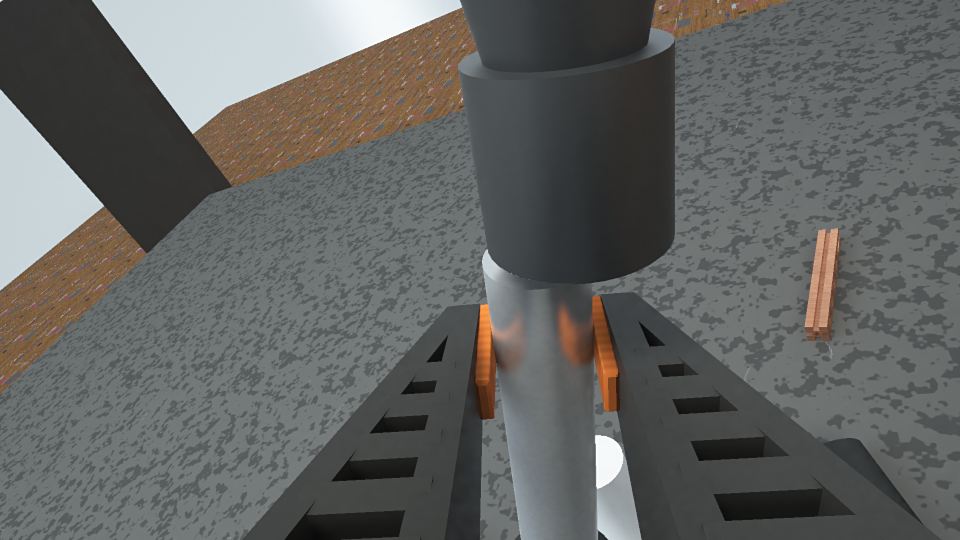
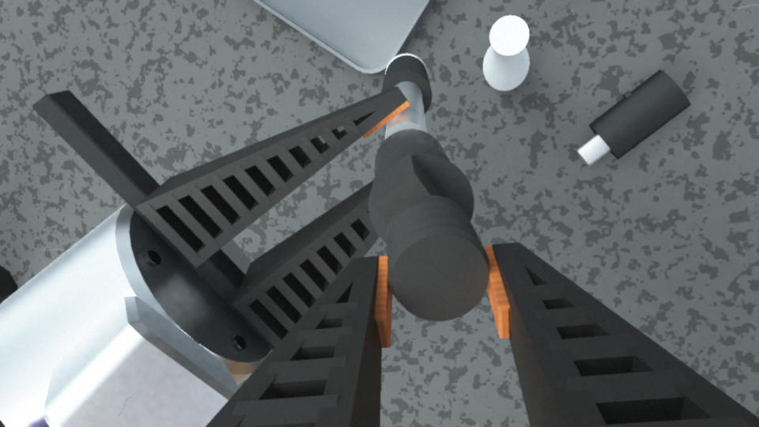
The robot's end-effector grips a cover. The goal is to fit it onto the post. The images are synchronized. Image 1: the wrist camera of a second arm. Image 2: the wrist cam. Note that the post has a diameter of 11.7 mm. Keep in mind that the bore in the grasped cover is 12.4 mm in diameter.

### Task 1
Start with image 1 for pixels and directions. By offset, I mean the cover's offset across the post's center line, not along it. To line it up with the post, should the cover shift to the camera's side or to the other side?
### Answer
the other side

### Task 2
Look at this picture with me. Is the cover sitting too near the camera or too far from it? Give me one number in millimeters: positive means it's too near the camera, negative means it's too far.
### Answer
+1.7 mm

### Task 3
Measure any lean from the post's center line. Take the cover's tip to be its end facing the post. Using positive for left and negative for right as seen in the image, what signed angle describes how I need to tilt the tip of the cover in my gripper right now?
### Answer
2.2°

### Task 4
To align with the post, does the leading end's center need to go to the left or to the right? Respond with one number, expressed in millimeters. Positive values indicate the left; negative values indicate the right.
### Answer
4.5

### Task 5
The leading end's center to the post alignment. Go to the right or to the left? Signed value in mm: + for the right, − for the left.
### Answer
-4.5

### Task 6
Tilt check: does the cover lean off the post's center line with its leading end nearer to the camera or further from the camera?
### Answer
Nearer
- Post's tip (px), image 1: (536, 256)
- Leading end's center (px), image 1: (579, 237)
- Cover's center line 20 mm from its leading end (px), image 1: (561, 32)
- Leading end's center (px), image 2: (410, 164)
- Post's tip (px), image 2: (406, 143)
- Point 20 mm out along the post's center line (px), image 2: (406, 168)
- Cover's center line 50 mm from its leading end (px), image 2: (428, 234)
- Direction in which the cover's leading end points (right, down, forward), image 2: [-0.01, -0.33, 0.94]
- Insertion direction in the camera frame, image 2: [0.04, -0.41, 0.91]
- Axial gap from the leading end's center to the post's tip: 3.2 mm
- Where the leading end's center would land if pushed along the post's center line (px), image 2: (410, 160)
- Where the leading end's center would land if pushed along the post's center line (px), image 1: (579, 263)

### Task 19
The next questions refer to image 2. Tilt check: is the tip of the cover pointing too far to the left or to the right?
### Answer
left

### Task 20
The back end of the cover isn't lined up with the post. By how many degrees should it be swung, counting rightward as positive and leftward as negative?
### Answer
-3.3°

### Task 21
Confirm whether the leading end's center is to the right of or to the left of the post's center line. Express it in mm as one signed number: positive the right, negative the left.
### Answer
1.0

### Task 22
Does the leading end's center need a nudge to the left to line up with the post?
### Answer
Yes
